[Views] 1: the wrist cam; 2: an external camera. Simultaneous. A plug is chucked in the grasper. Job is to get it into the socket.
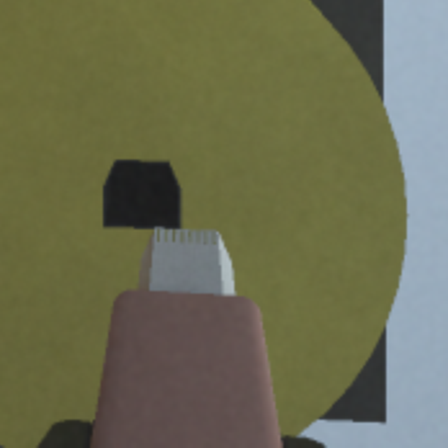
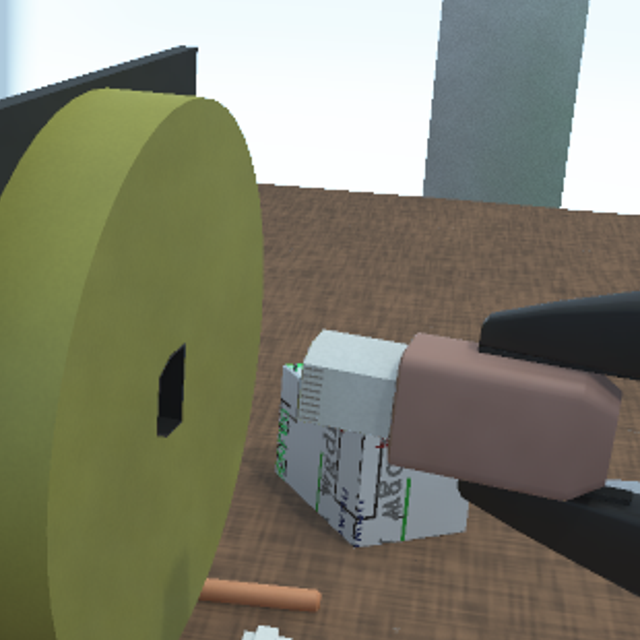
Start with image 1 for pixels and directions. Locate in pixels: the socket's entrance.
(141, 194)
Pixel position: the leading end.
(186, 267)
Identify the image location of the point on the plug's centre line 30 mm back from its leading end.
(186, 427)
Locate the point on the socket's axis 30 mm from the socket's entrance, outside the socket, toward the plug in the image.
(134, 292)
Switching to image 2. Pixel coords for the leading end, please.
(308, 379)
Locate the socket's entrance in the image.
(171, 394)
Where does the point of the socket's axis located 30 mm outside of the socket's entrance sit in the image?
(320, 420)
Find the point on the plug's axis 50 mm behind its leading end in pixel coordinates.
(589, 433)
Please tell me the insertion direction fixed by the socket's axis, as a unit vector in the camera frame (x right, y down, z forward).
[-0.93, -0.15, 0.34]
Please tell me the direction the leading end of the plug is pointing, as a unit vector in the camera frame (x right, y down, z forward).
[-0.93, -0.18, 0.33]
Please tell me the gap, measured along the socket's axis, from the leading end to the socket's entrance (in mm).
28 mm
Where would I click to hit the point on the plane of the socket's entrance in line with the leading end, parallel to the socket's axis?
(167, 356)
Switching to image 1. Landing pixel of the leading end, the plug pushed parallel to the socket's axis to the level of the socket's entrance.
(182, 181)
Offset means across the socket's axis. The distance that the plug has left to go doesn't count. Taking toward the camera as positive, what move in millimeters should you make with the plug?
-3 mm
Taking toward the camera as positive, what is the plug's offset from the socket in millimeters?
3 mm
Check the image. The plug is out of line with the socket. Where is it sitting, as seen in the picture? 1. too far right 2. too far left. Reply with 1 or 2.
1
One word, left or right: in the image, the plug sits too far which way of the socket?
right
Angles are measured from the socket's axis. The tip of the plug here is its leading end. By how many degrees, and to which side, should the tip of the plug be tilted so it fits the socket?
2° to the left
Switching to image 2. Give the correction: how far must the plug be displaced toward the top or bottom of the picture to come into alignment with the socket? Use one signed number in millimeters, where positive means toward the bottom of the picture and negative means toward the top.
+7 mm
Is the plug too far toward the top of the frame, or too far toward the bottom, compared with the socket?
Too far toward the top
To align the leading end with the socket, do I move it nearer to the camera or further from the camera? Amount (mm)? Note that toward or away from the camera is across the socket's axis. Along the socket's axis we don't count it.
Further, 6 mm
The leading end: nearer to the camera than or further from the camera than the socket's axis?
Nearer
